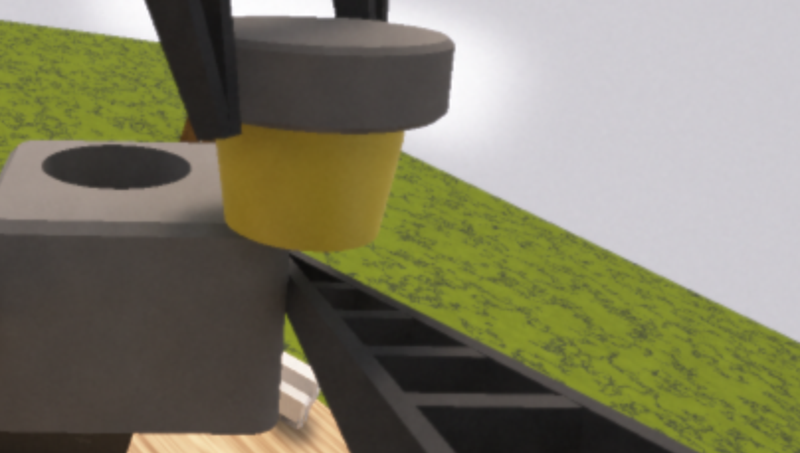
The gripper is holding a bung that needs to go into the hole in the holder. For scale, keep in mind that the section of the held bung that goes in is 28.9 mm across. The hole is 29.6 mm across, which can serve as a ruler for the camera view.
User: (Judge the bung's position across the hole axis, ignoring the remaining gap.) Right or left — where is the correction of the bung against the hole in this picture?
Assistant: Left
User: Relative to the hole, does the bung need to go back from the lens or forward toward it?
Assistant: Back from the lens, 25.7 mm.
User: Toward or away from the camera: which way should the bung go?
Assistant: Away from the camera
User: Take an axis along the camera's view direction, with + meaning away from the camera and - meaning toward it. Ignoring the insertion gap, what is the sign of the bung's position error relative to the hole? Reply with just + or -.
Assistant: -
